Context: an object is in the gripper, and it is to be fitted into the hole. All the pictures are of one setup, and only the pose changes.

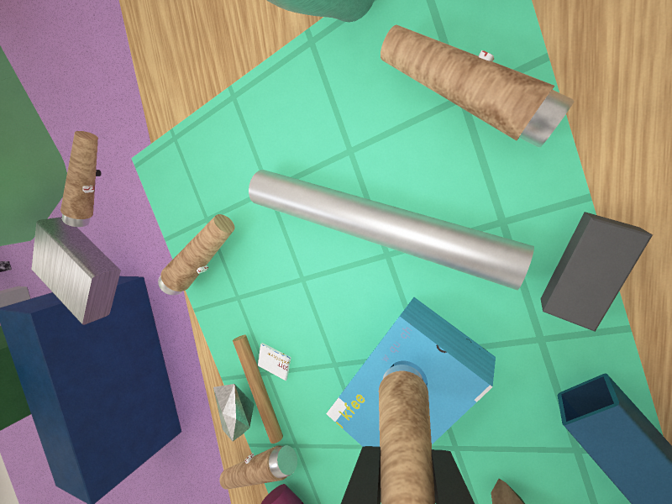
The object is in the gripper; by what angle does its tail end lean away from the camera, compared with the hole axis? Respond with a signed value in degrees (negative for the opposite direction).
-9

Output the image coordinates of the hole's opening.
(407, 378)

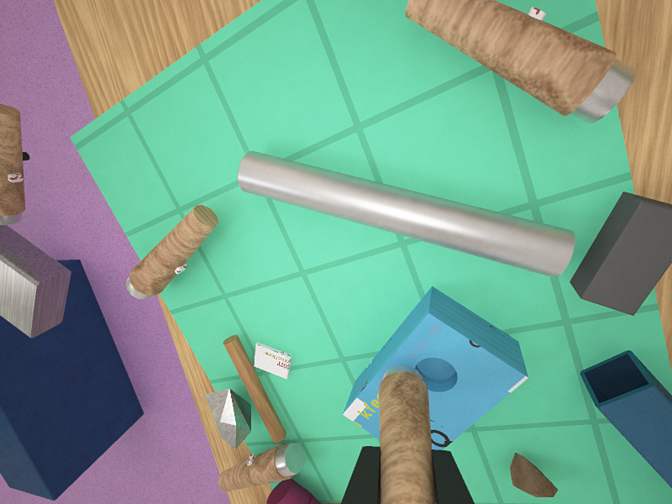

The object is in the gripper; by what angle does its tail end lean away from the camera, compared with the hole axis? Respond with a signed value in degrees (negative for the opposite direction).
-10

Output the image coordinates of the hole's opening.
(435, 375)

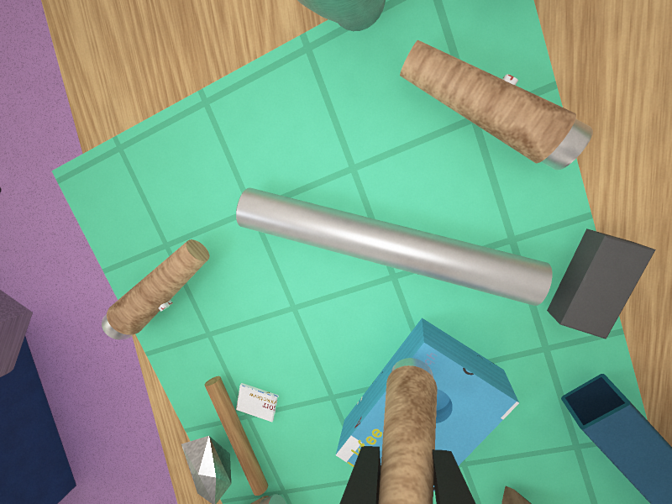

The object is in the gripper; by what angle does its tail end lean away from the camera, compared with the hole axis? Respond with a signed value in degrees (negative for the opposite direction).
2

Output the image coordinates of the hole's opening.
(431, 405)

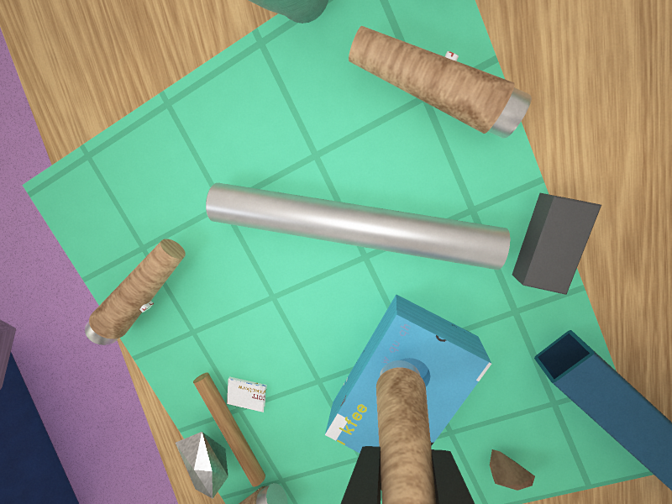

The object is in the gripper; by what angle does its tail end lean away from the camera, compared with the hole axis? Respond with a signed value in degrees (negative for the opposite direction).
0

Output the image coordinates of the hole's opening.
(410, 375)

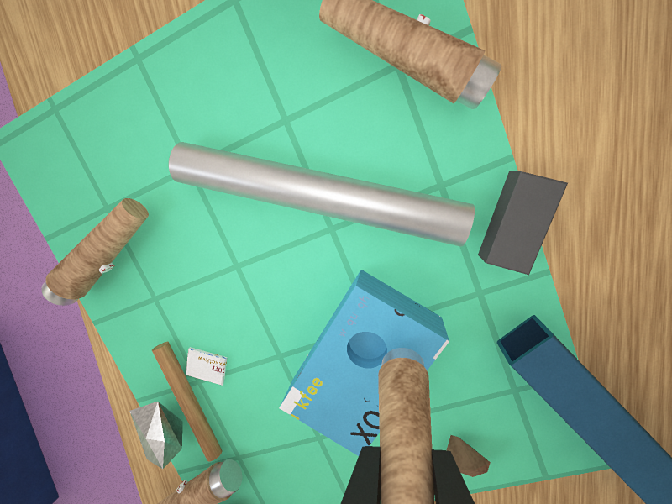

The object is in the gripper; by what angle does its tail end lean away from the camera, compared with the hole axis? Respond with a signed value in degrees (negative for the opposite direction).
10

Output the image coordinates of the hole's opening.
(366, 350)

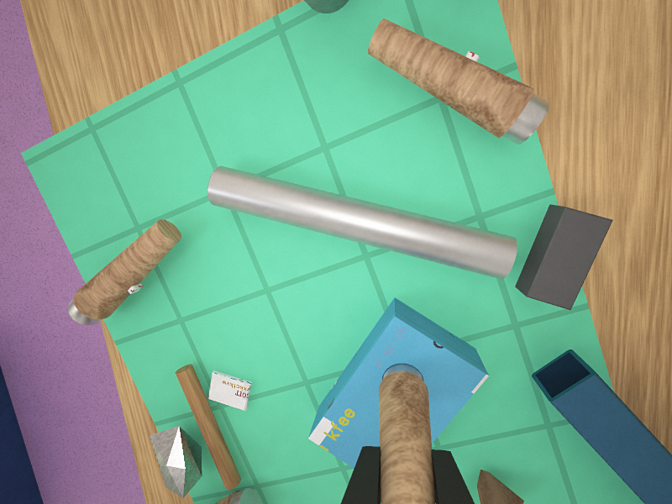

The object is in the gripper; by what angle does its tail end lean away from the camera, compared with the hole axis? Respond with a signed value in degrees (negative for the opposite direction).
0

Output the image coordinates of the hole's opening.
(402, 382)

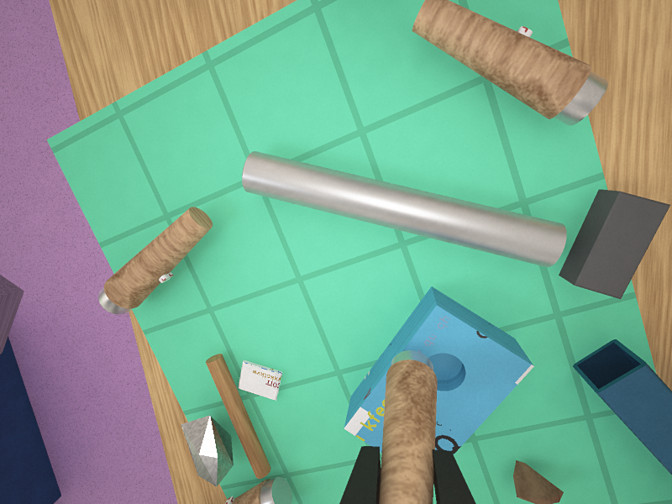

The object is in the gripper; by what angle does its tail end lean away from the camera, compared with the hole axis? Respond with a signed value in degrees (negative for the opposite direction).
9

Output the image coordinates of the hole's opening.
(443, 372)

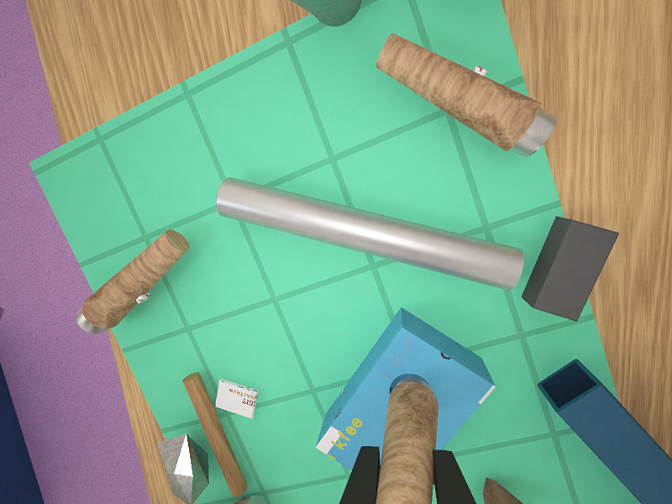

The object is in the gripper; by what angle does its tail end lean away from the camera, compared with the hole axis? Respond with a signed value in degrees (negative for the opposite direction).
-9

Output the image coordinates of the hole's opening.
(410, 392)
